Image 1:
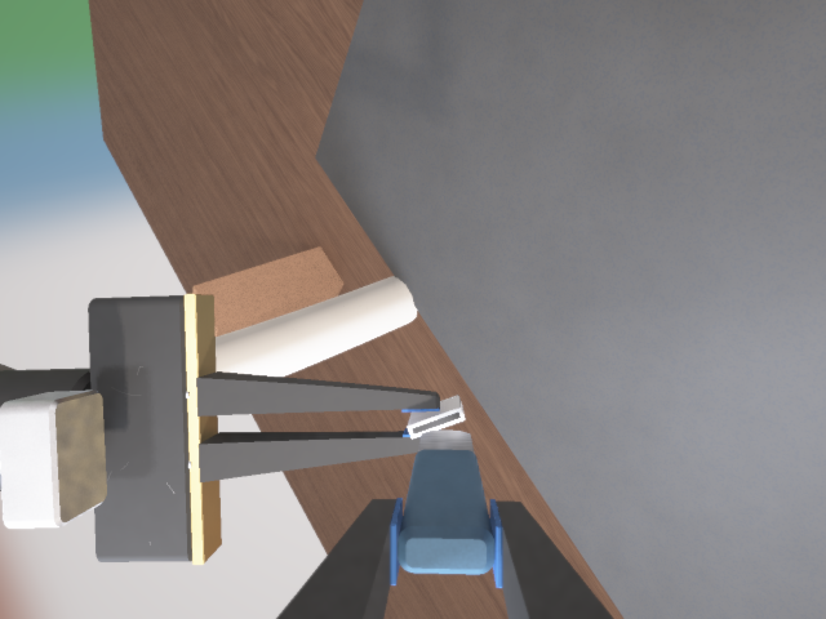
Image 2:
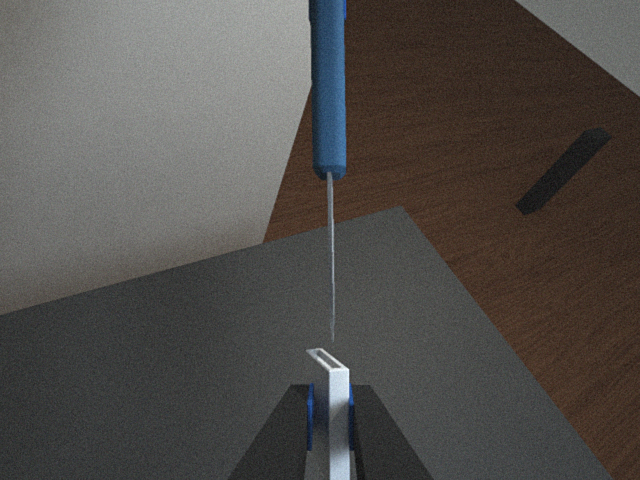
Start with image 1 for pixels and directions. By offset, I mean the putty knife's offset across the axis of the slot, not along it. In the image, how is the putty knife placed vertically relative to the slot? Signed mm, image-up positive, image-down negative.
-2.3 mm
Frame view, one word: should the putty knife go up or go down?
up
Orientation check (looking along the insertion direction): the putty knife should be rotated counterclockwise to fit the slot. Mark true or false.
True
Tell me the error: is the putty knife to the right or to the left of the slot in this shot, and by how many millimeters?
To the right, 4.5 millimeters
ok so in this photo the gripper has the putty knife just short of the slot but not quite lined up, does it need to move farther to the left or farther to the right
farther to the left
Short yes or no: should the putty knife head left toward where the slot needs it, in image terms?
Yes
